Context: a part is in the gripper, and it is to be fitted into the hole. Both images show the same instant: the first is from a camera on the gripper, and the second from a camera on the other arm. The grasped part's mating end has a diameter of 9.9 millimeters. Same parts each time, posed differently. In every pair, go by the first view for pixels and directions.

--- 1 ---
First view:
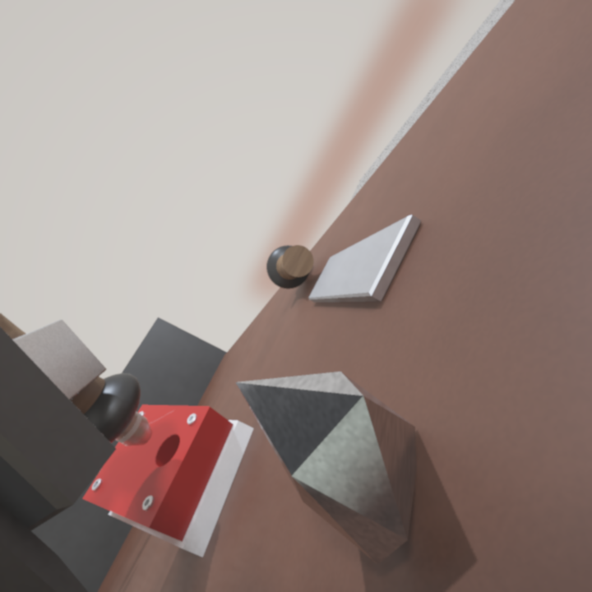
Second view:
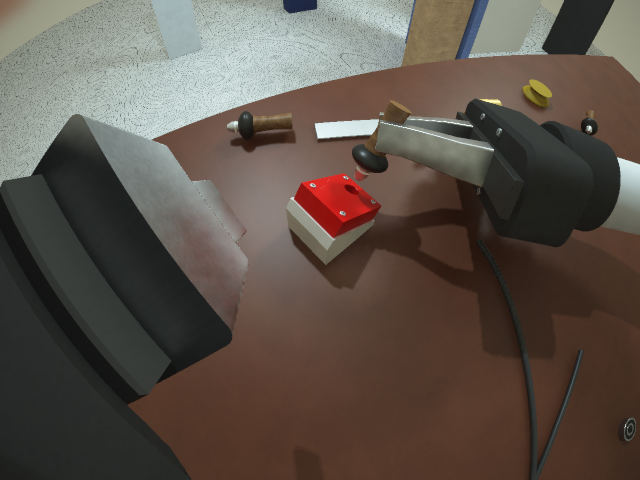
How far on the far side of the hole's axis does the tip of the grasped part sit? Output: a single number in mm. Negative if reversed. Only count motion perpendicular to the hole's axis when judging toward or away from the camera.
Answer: 0.0
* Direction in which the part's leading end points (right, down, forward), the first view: [0.54, 0.67, 0.50]
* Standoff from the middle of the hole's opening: 9.7 mm

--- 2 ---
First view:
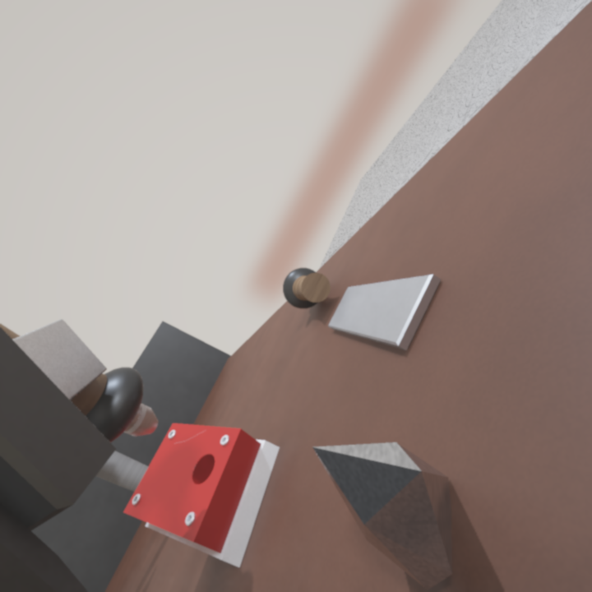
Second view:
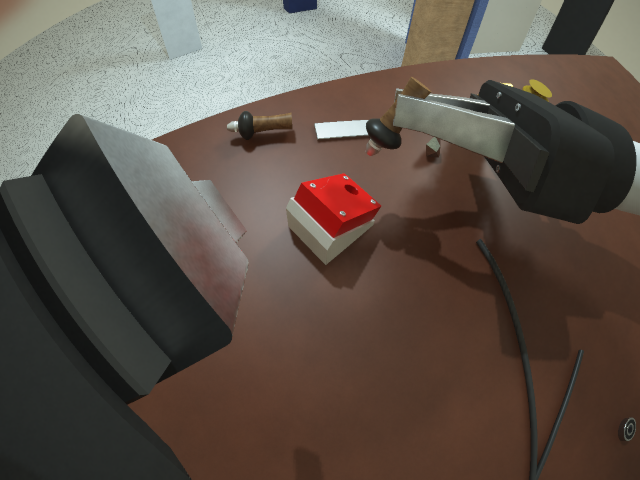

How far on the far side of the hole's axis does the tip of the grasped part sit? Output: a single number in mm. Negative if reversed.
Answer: -0.4
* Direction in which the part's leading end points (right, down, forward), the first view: [0.56, 0.59, 0.58]
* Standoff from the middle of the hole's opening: 29.1 mm

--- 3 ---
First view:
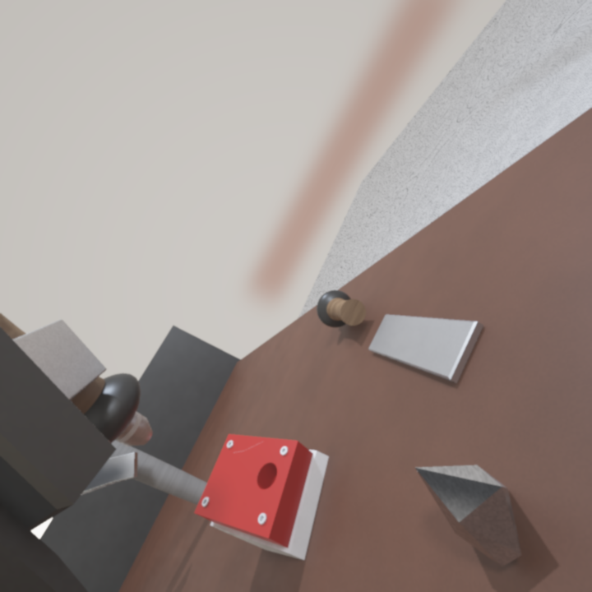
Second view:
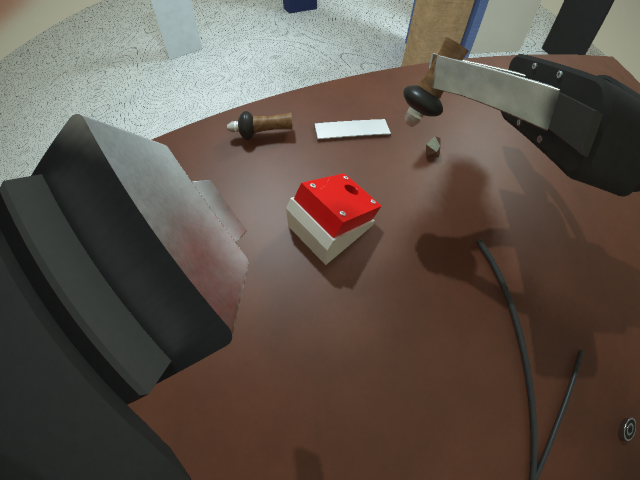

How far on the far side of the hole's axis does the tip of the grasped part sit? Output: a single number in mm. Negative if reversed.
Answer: -1.4
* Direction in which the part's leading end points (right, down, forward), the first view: [0.54, 0.67, 0.50]
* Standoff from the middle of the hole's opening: 62.1 mm

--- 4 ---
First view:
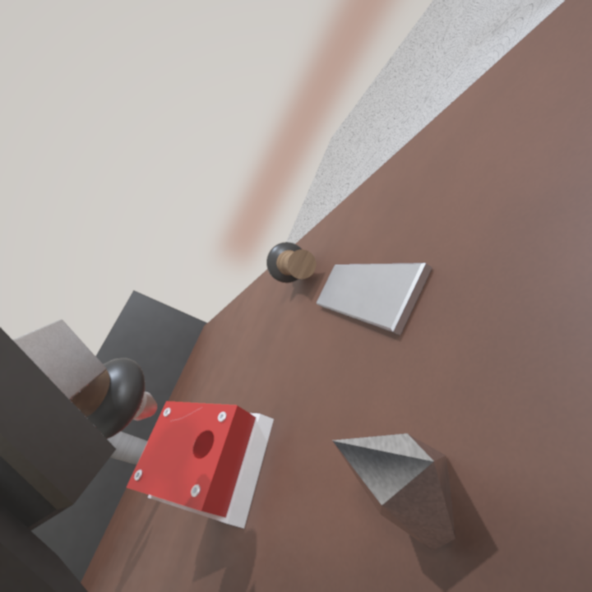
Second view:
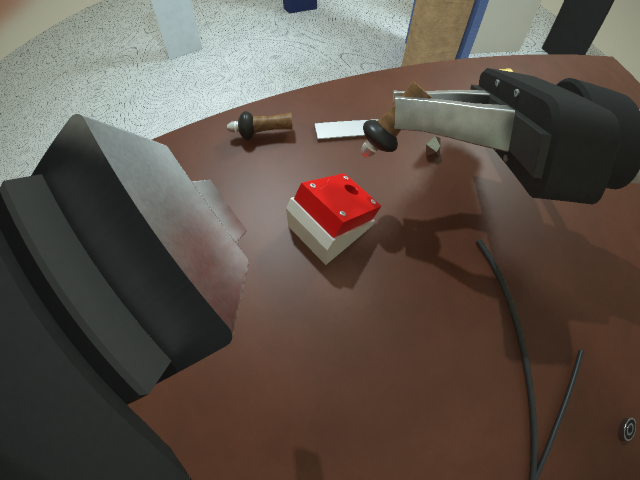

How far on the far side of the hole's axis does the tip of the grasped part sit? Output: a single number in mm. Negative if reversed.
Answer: 3.6
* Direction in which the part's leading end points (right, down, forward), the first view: [0.45, 0.48, 0.75]
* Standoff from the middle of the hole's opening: 27.5 mm
